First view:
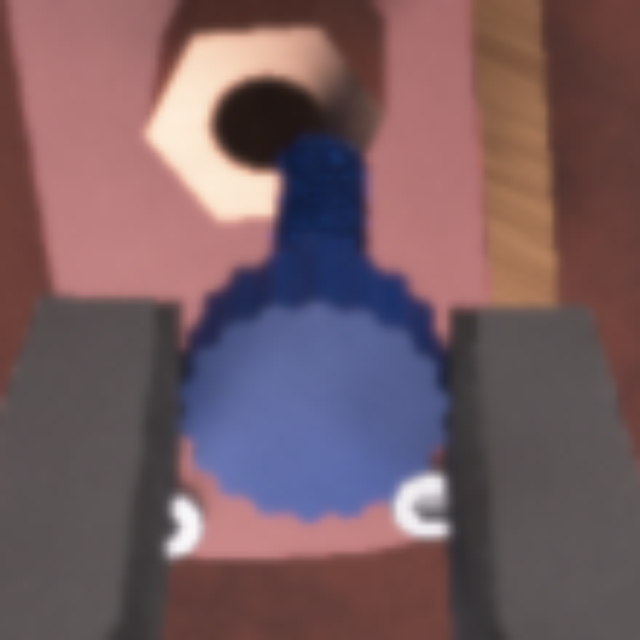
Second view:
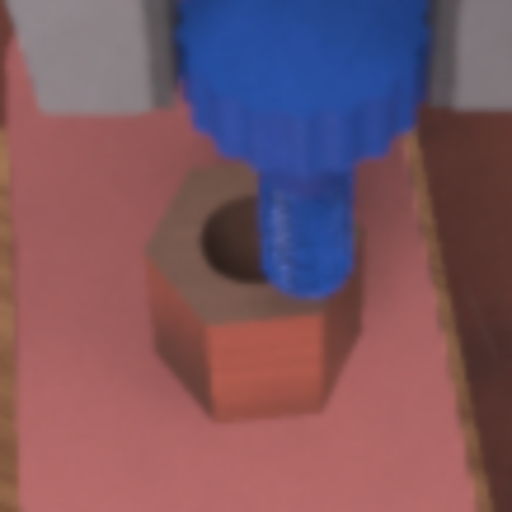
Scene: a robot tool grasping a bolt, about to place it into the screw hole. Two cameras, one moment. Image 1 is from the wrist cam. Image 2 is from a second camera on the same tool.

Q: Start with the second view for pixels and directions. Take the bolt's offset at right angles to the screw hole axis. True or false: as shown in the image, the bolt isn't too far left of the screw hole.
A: True
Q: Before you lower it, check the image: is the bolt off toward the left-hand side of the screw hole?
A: No
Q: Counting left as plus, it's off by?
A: -3.5 mm
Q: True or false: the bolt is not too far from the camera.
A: True
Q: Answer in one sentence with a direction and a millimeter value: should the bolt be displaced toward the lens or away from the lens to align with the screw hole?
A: It should be displaced 2.8 mm away from the lens.
